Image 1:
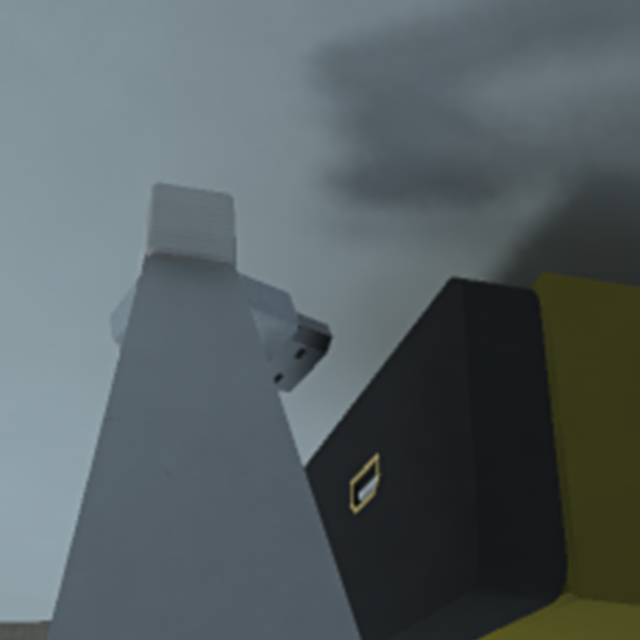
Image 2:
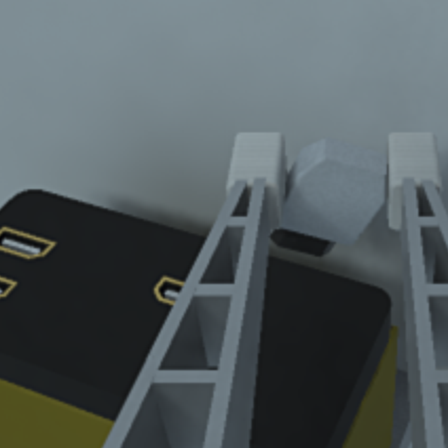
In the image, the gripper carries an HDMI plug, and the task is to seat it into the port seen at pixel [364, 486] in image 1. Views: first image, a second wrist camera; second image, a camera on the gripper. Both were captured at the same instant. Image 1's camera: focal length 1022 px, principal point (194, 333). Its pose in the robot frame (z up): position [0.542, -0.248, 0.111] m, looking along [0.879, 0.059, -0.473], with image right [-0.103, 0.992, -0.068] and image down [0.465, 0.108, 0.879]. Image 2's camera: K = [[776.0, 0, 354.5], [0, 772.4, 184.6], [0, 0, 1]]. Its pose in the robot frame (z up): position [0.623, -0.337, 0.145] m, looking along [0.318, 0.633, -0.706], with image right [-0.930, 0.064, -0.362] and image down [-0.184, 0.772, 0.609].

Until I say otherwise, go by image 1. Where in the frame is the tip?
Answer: (306, 363)

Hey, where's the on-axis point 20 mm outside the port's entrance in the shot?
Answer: (256, 472)

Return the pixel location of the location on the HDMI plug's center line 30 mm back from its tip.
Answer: (148, 306)

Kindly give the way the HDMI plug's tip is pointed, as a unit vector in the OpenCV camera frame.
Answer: [0.82, 0.29, 0.49]

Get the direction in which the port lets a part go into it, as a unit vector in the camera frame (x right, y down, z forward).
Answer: [0.98, 0.14, 0.12]

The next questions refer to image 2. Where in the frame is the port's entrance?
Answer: (185, 296)

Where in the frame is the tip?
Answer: (299, 243)

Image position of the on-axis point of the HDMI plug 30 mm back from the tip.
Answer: (350, 164)

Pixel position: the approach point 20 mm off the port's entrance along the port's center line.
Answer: (173, 235)

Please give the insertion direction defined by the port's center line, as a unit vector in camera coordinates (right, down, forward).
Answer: [0.00, 0.76, 0.65]

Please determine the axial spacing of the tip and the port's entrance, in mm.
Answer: 18.1 mm

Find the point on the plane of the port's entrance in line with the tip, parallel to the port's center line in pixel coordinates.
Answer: (302, 298)

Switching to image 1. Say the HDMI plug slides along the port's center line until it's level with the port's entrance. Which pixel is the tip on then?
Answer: (414, 379)

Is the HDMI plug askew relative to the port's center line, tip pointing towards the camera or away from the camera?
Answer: away

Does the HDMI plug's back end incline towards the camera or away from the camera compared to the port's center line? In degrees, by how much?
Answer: towards, 24°

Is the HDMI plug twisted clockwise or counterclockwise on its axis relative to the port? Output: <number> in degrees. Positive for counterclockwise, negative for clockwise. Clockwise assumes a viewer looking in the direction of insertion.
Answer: 21

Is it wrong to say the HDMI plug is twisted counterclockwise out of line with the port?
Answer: No

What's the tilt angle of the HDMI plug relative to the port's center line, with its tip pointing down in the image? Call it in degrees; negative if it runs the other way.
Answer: 8

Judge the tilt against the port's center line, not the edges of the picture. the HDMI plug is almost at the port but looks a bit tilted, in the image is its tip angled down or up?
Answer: its tip is angled down.

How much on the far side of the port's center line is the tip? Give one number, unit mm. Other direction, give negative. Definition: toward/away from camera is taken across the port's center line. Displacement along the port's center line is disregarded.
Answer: -19.9

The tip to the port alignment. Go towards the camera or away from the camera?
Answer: away

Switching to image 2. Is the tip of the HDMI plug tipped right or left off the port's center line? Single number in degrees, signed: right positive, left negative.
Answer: -20

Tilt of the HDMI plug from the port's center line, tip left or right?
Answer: left
